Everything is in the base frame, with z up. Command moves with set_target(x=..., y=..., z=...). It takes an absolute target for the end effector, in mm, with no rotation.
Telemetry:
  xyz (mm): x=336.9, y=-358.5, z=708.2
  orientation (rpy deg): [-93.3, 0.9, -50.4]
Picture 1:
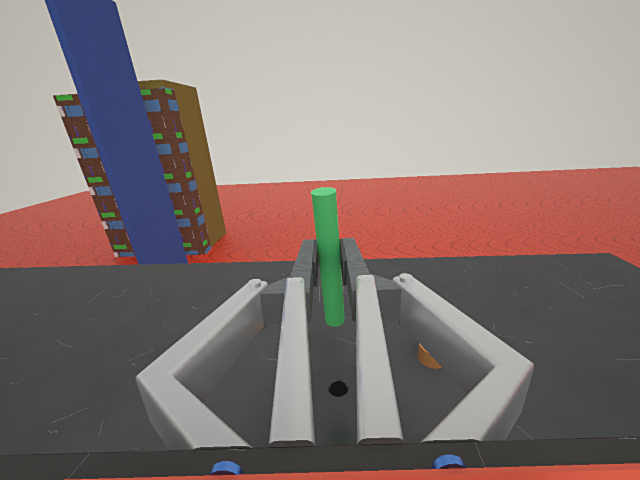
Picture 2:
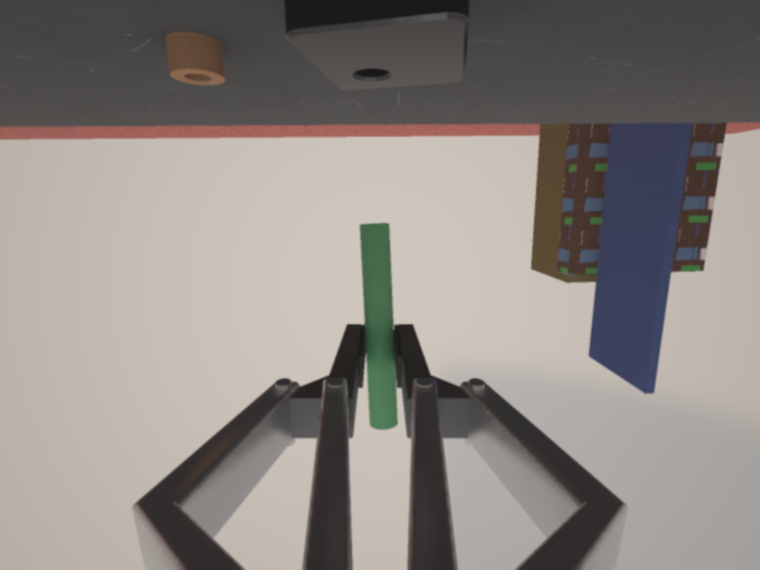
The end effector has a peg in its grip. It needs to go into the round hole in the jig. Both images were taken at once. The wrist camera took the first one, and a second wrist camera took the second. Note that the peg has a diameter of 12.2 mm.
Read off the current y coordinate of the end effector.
-358.5 mm

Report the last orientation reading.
[-93.3, 0.9, -50.4]

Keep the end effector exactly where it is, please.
set_target(x=336.9, y=-358.5, z=708.2)
